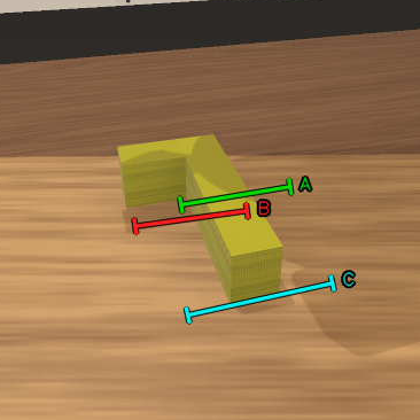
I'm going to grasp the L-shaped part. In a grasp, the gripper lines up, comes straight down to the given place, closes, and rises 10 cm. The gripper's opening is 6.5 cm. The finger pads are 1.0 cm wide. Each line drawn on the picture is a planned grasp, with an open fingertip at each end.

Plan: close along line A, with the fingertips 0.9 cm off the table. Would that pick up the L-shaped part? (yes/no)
yes
